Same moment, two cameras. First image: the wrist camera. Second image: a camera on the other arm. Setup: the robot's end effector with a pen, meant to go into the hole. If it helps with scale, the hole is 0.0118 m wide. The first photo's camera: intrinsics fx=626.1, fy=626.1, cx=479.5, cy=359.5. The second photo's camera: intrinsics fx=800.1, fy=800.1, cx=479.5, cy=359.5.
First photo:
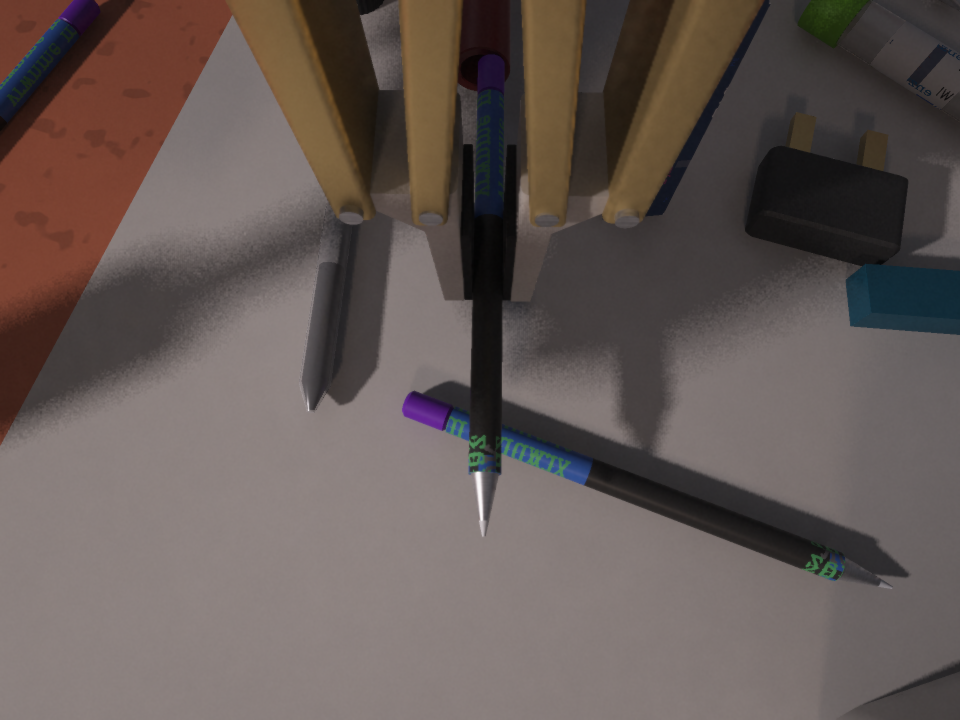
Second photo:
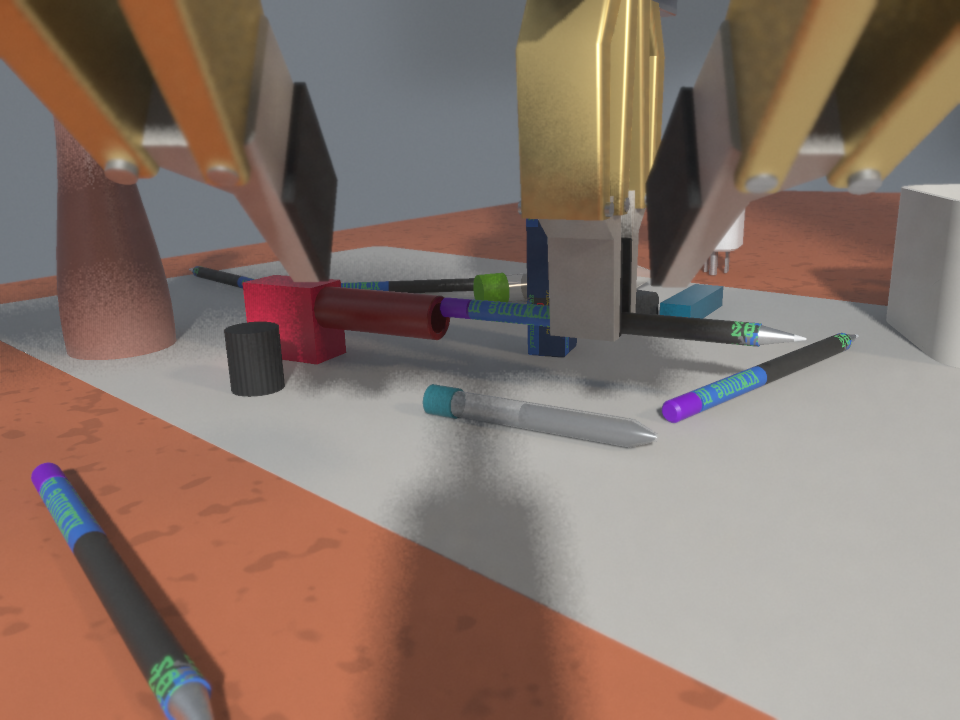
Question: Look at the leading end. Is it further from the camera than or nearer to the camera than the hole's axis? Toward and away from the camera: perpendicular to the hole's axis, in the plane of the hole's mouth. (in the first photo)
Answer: Nearer
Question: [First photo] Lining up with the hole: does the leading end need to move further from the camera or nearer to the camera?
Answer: Further
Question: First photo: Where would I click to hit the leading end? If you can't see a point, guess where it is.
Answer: [491, 61]
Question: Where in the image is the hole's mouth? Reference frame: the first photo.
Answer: [480, 71]
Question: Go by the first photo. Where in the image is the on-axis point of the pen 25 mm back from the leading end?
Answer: [490, 134]
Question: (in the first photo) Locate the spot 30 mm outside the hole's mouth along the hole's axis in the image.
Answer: [478, 157]
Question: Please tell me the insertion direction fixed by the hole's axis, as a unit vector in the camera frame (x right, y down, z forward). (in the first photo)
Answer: [0.02, -0.95, 0.31]
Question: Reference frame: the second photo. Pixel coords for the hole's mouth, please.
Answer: [439, 318]
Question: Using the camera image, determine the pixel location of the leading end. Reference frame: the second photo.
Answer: [443, 306]
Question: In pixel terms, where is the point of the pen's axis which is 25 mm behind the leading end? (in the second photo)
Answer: [500, 312]
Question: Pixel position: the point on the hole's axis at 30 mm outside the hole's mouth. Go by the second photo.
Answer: [508, 324]
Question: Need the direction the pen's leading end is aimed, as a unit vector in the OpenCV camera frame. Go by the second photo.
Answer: [-0.88, -0.11, 0.46]
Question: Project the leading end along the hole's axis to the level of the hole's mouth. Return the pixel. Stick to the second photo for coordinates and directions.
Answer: [443, 306]
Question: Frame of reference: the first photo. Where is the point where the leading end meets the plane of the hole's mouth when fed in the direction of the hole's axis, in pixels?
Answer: [491, 61]
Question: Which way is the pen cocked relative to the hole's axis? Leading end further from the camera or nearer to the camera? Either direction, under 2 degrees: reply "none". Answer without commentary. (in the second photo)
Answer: none
